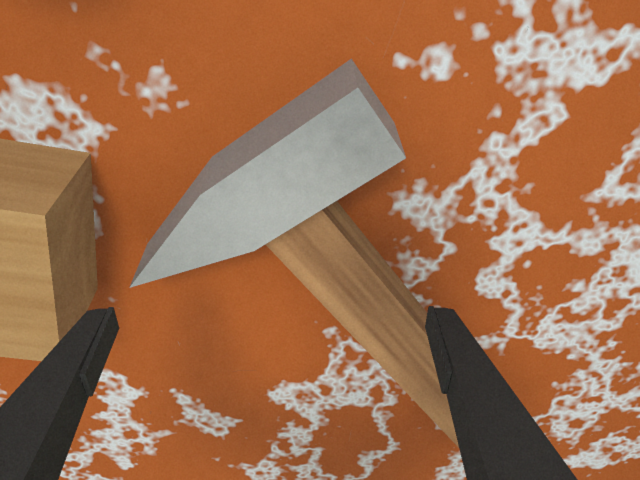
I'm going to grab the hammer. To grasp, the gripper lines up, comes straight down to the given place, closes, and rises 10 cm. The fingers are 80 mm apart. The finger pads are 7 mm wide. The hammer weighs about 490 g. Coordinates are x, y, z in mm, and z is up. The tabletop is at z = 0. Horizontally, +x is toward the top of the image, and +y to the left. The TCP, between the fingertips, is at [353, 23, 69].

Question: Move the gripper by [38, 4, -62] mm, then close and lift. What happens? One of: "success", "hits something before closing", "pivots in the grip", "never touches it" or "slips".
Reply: slips

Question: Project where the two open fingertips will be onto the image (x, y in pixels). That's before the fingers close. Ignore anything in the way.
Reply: [135, 89] and [392, 91]
